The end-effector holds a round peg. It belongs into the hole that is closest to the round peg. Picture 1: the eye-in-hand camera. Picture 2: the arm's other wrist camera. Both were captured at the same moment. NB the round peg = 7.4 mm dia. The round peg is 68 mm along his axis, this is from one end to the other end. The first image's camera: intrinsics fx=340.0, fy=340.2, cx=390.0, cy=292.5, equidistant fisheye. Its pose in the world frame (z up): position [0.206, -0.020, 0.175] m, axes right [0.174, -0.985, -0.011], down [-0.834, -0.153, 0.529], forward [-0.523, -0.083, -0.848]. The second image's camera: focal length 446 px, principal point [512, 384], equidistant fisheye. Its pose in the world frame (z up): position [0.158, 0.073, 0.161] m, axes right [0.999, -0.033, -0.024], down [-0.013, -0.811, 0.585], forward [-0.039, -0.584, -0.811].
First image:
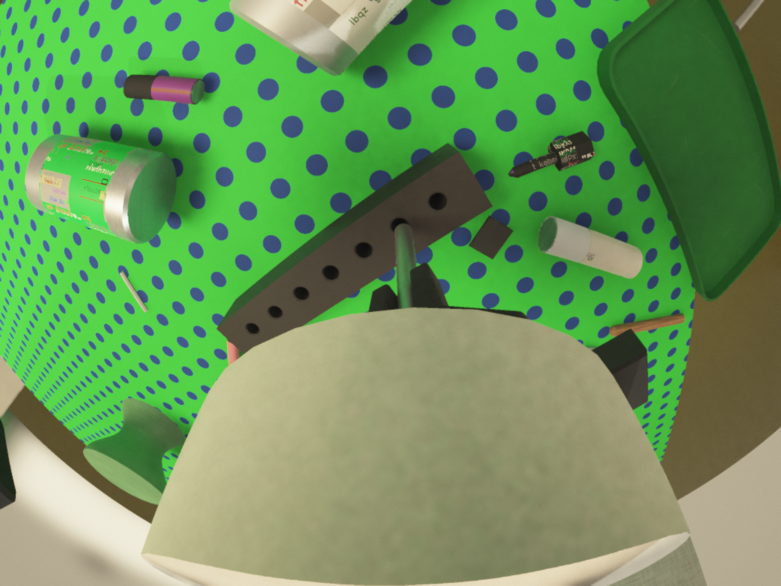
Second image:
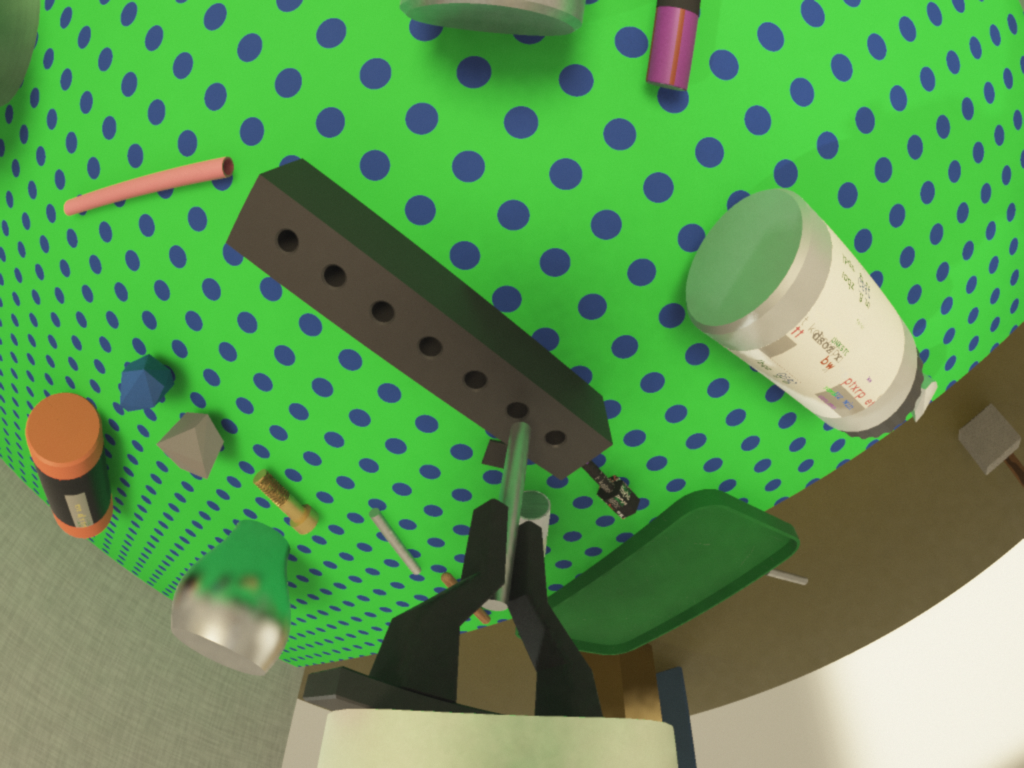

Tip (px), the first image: [403, 231]
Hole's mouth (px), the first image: [399, 226]
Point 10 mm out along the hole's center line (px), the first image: [400, 235]
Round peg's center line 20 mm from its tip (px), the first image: [405, 256]
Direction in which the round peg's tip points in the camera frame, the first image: [-0.01, -0.61, 0.79]
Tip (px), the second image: [521, 429]
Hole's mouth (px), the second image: [517, 411]
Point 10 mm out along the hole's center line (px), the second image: [516, 429]
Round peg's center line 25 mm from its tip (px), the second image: [512, 482]
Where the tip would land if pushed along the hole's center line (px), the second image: [521, 413]
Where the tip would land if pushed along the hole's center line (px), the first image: [402, 224]
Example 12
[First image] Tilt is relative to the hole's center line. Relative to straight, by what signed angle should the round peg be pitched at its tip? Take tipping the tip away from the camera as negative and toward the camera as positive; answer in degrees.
-6°
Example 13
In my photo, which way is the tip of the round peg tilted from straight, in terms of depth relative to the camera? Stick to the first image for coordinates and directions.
Toward the camera
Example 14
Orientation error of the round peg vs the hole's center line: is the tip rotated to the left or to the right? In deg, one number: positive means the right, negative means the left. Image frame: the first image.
-1
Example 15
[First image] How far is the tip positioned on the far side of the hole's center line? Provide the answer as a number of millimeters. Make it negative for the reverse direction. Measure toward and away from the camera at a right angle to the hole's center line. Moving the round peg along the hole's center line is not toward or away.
-1.2
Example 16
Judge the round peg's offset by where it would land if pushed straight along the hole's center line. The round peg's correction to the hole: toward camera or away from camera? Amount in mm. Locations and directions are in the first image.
Away from camera, 1.2 mm.
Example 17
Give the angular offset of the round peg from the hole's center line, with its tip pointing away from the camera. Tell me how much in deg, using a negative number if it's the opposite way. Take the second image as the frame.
-2
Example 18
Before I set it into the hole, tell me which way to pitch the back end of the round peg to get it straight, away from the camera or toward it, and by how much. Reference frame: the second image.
Toward the camera by 2°
